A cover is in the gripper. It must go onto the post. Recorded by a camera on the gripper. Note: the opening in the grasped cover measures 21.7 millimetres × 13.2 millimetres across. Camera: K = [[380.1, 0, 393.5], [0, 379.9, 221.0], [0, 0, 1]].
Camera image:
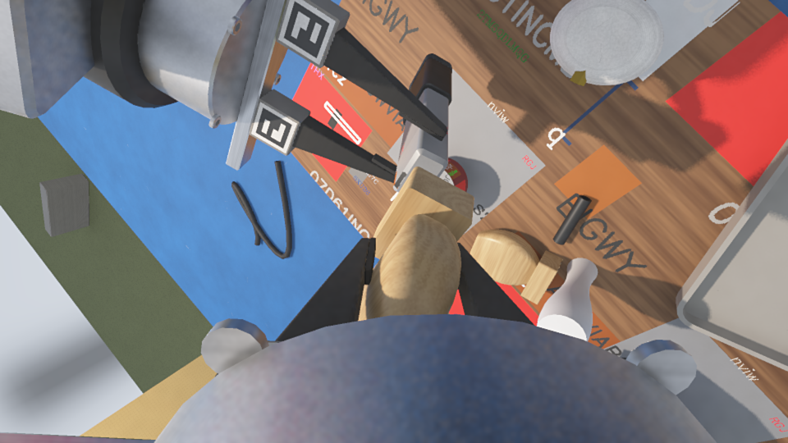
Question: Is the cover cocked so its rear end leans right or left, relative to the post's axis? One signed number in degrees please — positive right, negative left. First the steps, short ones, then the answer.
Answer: Leading end at (422, 214)
30 mm back along its center line: (403, 288)
If it were straight, that would be at (416, 294)
The difference has a component of 13.5 px left
At about 4.18 px/mm, that's 13.5 / 4.18 = 3.2 mm
Its rear end leans asin(3.2 / 30) = 6° that way, so its leading end points right
Answer: -6

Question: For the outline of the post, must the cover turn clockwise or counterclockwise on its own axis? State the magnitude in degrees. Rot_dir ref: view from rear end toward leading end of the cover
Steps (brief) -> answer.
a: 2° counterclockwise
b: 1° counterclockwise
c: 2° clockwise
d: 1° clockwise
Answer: Across its leading end, its midline runs from (394, 199) to (450, 228)
Matched to the post, that would run from (394, 198) to (450, 229)
So it's rolled about 2° counterclockwise
Answer: c

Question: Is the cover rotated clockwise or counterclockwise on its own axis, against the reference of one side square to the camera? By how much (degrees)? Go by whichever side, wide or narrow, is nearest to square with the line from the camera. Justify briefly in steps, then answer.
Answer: Across its leading end, its midline runs from (394, 199) to (450, 228)
Square to the camera, that would run from (391, 205) to (454, 222)
So it's rolled about 16° clockwise
Answer: clockwise, 16°

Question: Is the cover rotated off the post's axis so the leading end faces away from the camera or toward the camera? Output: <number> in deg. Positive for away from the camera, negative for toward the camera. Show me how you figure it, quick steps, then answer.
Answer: Leading end at (422, 214)
30 mm back along its center line: (403, 288)
If it were straight, that would be at (416, 294)
The difference has a component of 4.1 px toward the camera
At about 2.59 px/mm, that's 4.1 / 2.59 = 1.6 mm
Its rear end leans asin(1.6 / 30) = 3° that way, so its leading end points away from the camera
Answer: 3

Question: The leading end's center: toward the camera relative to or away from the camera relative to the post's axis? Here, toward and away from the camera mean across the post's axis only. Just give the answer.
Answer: toward

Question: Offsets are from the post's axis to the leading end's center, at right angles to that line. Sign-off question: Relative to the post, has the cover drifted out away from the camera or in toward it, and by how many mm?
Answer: In toward the camera, 3.4 mm

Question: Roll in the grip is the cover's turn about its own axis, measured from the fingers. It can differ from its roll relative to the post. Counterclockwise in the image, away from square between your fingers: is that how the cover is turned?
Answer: No

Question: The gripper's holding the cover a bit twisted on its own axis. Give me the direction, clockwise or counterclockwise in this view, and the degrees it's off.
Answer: Clockwise, 23°

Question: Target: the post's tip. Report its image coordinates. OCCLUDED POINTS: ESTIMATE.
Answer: (419, 178)

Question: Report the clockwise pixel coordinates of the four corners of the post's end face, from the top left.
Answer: (420, 154), (444, 166), (418, 201), (396, 190)

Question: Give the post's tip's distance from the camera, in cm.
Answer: 13.4 cm

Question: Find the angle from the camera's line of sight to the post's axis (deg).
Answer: 35°

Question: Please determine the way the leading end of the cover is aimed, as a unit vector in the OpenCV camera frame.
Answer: [0.22, -0.61, 0.76]

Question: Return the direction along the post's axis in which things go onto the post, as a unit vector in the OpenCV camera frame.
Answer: [0.11, -0.66, 0.74]

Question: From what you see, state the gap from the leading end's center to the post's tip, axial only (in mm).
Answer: 22.8 mm

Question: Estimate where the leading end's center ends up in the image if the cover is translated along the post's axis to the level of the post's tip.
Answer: (426, 171)
